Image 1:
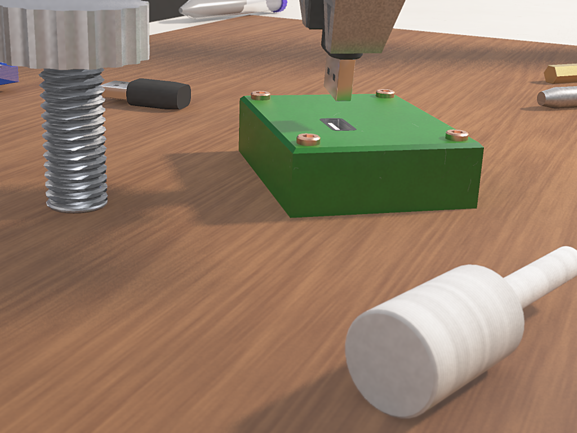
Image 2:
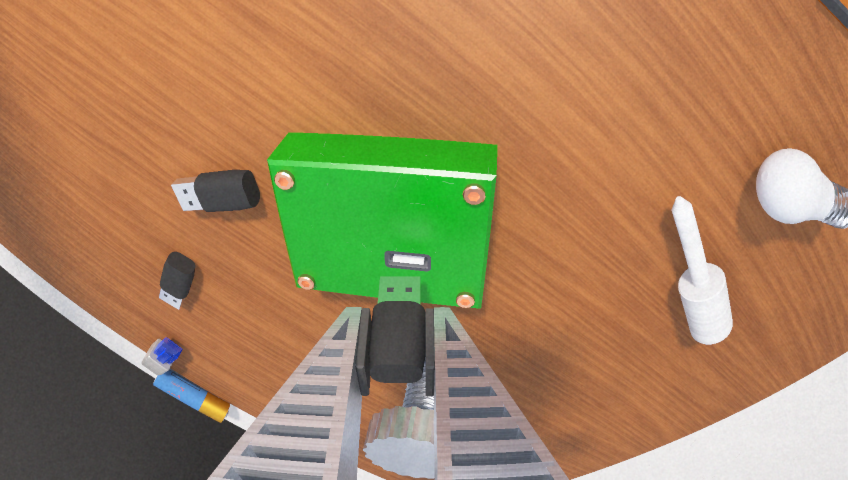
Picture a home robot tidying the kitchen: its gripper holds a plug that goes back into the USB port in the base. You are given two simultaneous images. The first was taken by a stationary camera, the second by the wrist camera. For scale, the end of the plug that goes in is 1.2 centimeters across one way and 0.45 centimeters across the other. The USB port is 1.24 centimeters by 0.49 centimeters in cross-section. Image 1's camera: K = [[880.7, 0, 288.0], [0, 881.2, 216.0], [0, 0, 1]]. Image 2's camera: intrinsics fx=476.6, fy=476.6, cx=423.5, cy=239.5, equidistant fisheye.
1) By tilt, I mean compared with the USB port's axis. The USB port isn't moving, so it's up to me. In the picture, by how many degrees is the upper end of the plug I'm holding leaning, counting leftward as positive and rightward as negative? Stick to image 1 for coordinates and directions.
-2°

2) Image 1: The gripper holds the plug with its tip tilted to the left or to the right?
The tip is tilted to the left.

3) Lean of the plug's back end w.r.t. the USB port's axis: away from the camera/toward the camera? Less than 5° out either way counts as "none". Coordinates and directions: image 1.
Toward

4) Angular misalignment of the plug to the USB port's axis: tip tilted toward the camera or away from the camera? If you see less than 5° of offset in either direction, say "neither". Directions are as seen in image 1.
Away

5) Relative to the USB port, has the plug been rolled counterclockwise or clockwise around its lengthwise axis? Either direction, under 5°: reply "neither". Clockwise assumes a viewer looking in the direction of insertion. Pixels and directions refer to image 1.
neither

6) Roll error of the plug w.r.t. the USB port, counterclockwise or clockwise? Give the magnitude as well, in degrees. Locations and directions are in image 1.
0°

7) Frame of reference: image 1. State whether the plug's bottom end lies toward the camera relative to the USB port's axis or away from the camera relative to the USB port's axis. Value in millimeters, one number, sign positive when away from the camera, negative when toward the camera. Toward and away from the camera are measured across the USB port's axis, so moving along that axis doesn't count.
0.5

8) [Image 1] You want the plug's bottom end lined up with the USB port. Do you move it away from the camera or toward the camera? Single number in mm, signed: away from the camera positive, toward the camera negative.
-0.5
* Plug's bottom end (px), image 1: [337, 93]
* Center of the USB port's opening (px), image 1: [337, 124]
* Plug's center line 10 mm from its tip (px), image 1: [340, 58]
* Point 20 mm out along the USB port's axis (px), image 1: [341, 52]
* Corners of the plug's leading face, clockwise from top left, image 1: [323, 86], [338, 86], [351, 101], [335, 101]
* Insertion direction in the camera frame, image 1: [-0.04, 0.94, 0.33]
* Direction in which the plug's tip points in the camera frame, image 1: [-0.07, 0.88, 0.46]
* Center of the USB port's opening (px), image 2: [407, 261]
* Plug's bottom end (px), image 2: [400, 281]
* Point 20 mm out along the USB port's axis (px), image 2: [395, 308]
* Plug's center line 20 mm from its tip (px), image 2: [397, 333]
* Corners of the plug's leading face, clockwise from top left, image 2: [379, 275], [420, 275], [420, 286], [380, 286]
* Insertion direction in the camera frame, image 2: [0.15, -0.64, 0.76]
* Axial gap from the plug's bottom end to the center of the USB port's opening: 8.5 mm
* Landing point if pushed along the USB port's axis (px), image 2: [405, 262]
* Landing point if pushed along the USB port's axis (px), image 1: [335, 123]

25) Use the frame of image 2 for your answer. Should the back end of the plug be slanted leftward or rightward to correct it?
It should be slanted leftward.
